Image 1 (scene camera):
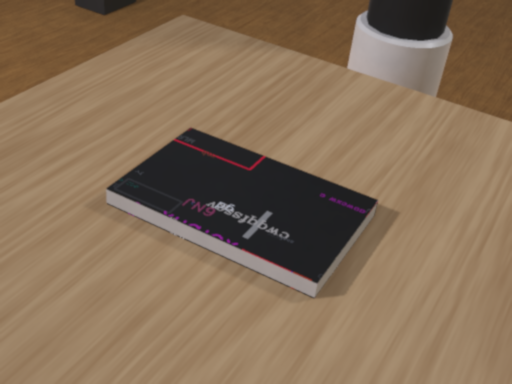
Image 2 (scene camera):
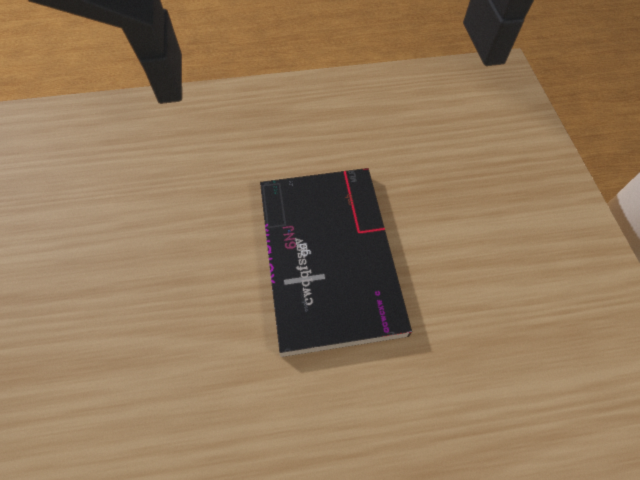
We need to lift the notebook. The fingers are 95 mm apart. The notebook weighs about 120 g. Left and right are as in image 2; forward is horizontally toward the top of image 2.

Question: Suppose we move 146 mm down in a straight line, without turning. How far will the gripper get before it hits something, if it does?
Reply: All the way
